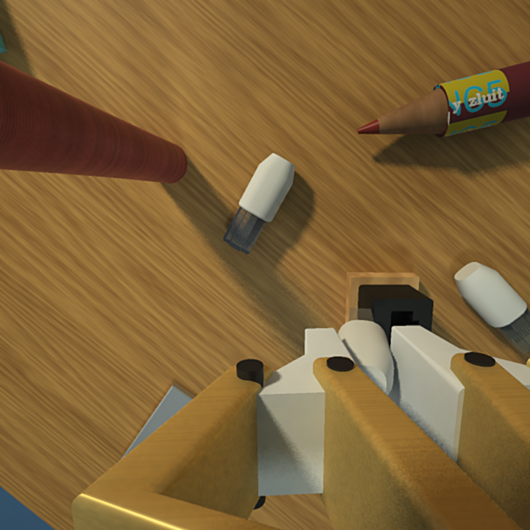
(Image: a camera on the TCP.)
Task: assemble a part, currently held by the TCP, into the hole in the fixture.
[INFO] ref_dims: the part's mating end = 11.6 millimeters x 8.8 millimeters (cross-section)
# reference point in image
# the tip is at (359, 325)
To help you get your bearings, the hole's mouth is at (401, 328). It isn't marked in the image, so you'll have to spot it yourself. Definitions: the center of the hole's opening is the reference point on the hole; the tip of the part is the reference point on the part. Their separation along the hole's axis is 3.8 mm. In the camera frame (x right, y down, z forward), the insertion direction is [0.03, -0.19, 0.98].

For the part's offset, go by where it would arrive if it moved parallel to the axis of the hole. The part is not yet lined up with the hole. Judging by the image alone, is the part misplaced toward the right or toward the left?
Toward the left
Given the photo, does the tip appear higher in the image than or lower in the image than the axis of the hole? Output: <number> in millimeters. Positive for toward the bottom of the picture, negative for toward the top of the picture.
-2.3
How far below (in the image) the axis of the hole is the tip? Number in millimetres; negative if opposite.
-2.3
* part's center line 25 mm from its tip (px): (362, 359)
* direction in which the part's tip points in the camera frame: [0.24, -0.18, 0.96]
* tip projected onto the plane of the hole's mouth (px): (356, 321)
